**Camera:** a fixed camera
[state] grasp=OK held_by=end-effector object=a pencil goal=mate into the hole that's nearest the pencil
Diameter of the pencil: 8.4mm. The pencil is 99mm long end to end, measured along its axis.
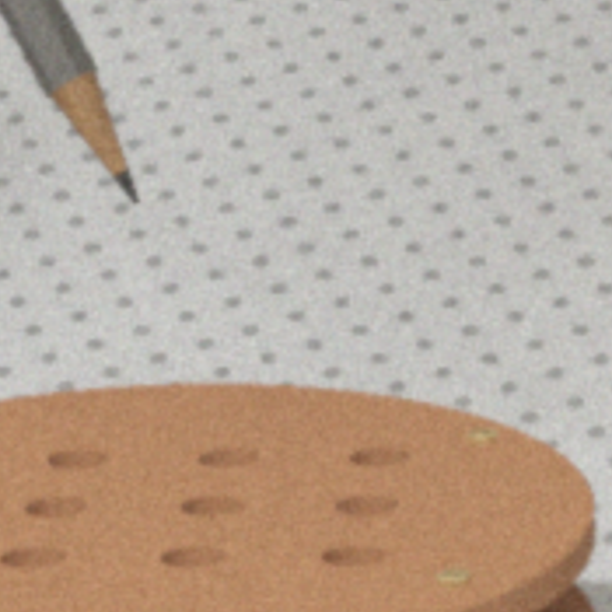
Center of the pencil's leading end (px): (136, 202)
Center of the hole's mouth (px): (193, 557)
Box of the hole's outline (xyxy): [160, 546, 225, 567]
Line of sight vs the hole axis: 71 degrees
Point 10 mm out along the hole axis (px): (189, 488)
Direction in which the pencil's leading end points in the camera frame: [0.47, 0.88, -0.09]

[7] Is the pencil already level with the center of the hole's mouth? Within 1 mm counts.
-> No
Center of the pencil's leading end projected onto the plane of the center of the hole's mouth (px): (153, 547)
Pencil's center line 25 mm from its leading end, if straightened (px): (128, 25)

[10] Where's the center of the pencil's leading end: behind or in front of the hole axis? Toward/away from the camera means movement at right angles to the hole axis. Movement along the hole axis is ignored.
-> Behind

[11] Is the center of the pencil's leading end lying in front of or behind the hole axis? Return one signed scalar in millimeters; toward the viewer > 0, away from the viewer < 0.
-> -4.9

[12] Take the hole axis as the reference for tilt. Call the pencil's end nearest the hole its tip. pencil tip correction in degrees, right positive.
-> -26

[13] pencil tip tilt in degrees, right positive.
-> 26

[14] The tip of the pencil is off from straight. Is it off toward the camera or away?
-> toward

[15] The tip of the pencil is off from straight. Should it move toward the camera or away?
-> away

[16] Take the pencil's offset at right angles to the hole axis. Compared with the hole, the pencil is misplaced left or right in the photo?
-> Left

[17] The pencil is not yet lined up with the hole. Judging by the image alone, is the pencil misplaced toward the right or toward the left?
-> Toward the left
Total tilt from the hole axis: 33 degrees
